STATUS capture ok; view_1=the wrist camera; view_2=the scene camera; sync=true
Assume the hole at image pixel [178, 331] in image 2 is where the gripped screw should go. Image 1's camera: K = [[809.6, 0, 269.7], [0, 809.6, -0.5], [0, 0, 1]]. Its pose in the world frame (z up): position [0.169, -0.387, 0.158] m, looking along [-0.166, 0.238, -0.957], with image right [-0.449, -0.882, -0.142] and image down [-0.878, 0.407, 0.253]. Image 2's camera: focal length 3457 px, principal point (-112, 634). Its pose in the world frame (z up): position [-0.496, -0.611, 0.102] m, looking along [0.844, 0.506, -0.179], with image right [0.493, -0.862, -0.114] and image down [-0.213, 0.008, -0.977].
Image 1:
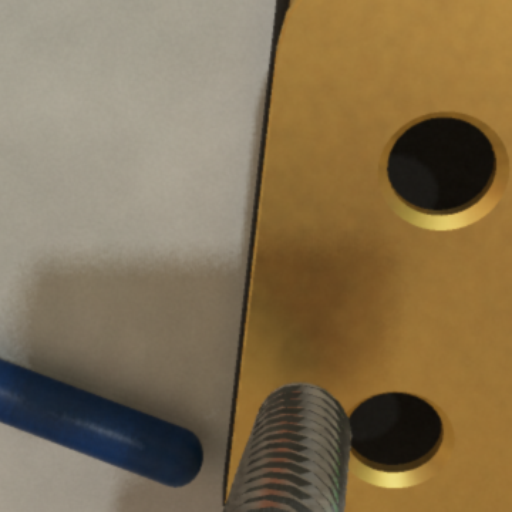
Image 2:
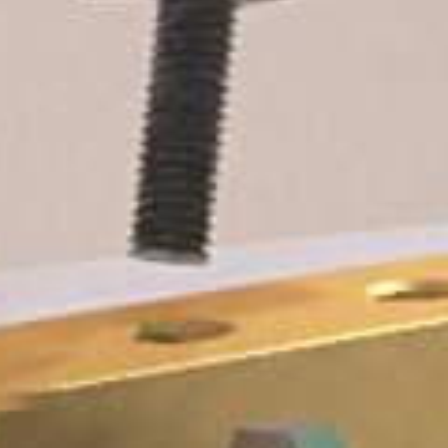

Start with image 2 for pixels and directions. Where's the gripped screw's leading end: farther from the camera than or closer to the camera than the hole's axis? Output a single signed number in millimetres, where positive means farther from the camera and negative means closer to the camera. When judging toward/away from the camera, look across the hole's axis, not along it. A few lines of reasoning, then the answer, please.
Image 2: tip at (168, 260), hole at (178, 331)
Image 1: tip at (303, 428), hole at (395, 440)
Let g be the gap along the axis, d the offset away from image 2's camera, and s the offset to the right in image 2
s ≈ -1.4 mm
In image 2 it looks 13.1 mm out along the axis: 0.98 g + 0.2 d = 13.1
In image 1 it looks -14.5 mm across the axis (right is positive): -0.68 d + 0.73 s = -14.5
Solving: g = 9.3 mm, d = 19.8 mm
So: 19.8
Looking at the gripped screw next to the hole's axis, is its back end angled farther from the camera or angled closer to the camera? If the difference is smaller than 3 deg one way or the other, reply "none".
Farther
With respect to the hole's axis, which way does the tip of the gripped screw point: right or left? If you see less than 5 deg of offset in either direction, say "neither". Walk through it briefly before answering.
Tip at (168, 260)
30 mm back along its center line: (186, 99)
If it were straight, that would be at (161, 98)
The difference has a component of 25.5 px right
At about 5.46 px/mm, that's 25.5 / 5.46 = 4.7 mm
Its back end leans asin(4.7 / 30) = 9° that way, so its tip points left
So: Left
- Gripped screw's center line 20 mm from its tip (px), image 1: (287, 500)
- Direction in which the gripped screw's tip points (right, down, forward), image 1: [0.15, 0.03, 0.99]
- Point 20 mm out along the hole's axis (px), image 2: (174, 221)
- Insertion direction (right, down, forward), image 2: [0.06, 0.96, 0.28]
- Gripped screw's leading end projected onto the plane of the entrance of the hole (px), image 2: (170, 310)
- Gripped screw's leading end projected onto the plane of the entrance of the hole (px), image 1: (302, 386)
